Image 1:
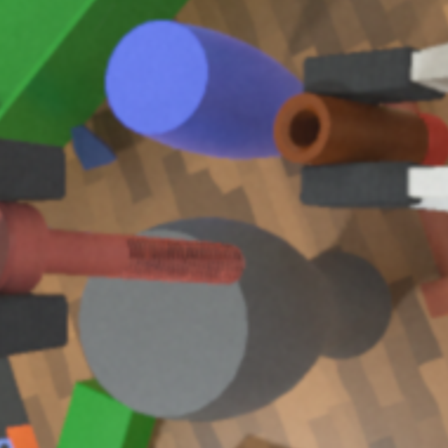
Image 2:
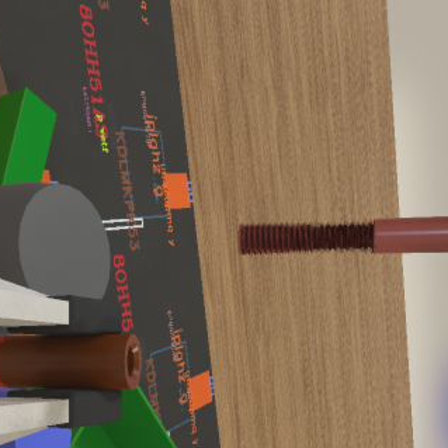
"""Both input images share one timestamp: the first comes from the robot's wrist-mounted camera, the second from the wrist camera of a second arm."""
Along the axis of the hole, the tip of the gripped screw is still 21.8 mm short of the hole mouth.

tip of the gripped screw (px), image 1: (229, 264)
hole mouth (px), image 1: (300, 128)
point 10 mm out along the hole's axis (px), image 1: (259, 122)
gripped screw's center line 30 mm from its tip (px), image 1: (69, 252)
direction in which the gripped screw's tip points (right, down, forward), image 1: [0.79, 0.05, 0.61]
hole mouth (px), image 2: (133, 361)
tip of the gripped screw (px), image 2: (240, 239)
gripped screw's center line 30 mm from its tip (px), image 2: (424, 234)
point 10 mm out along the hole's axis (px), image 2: (182, 361)
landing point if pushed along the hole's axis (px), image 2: (125, 246)
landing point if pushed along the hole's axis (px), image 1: (324, 266)

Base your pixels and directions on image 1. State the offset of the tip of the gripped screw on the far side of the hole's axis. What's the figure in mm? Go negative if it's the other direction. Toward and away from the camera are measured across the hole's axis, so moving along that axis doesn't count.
-7

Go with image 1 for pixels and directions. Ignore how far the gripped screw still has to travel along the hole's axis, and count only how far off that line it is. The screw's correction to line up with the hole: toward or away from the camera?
Away

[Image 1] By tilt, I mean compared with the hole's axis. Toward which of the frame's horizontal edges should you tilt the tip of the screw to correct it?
Toward the top edge

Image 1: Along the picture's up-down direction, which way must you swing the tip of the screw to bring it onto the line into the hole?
Upward
